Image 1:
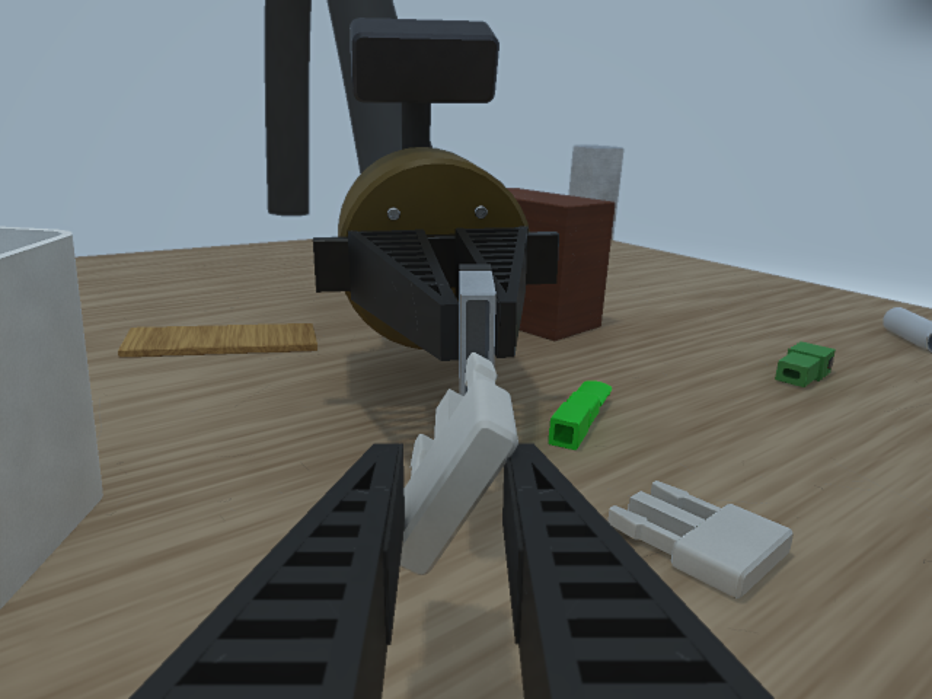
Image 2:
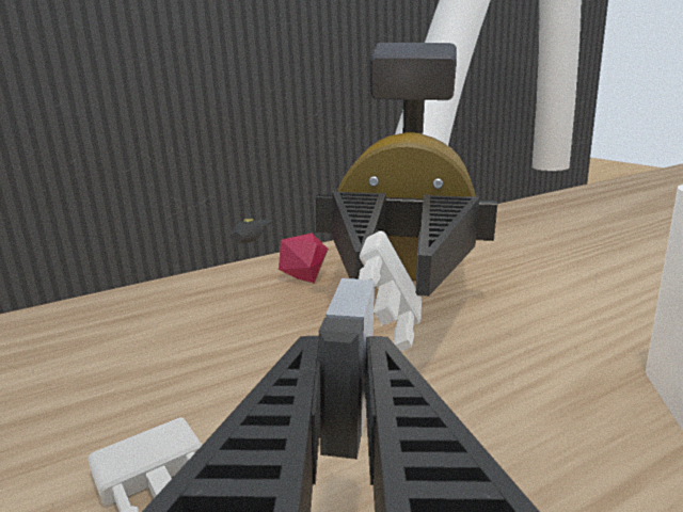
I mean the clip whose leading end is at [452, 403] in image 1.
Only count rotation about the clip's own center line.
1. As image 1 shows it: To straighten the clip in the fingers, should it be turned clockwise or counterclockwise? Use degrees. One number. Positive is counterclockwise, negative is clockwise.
+30
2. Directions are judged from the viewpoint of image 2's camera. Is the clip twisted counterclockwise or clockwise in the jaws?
counterclockwise
